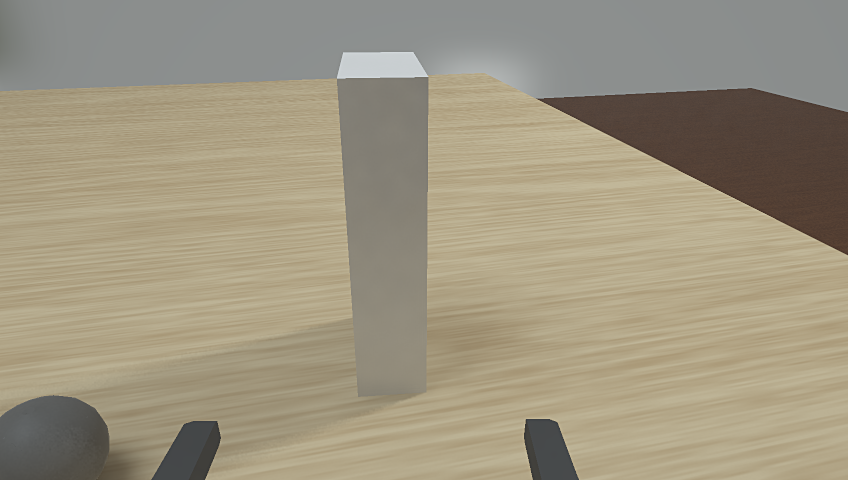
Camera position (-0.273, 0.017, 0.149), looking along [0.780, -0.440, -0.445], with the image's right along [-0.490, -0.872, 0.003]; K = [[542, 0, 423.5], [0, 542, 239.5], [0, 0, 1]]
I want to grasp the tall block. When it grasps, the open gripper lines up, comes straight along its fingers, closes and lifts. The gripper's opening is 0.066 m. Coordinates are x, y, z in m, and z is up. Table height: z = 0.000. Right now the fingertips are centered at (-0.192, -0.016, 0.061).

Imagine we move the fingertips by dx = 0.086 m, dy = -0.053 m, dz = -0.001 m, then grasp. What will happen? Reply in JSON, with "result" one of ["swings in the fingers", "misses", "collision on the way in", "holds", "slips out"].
{"result": "holds"}
